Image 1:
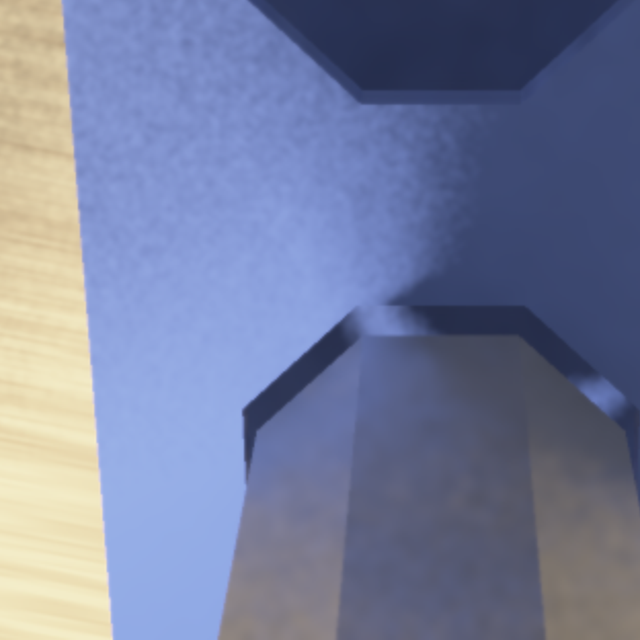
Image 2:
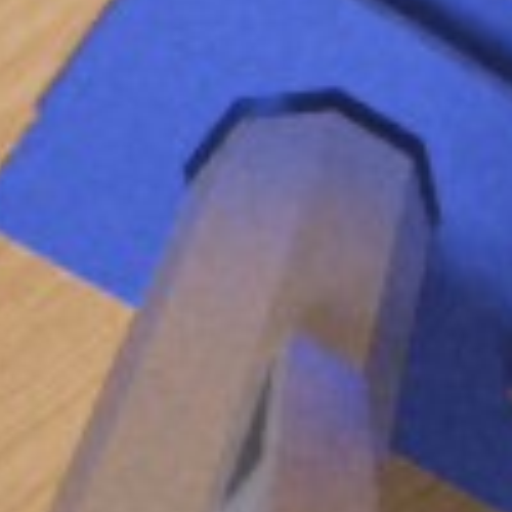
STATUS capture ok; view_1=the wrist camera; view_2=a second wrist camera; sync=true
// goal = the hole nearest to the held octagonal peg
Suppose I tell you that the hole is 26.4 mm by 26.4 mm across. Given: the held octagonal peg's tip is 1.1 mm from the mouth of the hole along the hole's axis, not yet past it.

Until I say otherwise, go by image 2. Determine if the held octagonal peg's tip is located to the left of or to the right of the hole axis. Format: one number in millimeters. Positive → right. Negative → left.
0.2

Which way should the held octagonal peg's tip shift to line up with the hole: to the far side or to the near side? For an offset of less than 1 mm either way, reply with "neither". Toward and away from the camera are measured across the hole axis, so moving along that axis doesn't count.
neither

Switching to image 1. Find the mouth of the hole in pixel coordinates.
(441, 480)

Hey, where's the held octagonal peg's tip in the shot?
(441, 486)

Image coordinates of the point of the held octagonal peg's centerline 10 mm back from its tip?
(441, 581)

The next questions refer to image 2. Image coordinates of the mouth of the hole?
(313, 196)

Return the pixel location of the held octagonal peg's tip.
(313, 203)

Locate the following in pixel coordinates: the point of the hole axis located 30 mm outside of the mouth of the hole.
(251, 394)

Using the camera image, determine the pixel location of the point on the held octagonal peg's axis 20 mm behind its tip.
(273, 330)

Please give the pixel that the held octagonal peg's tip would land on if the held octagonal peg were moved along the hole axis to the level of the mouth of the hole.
(315, 197)

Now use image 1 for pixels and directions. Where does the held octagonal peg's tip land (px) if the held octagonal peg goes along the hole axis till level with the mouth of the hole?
(441, 477)
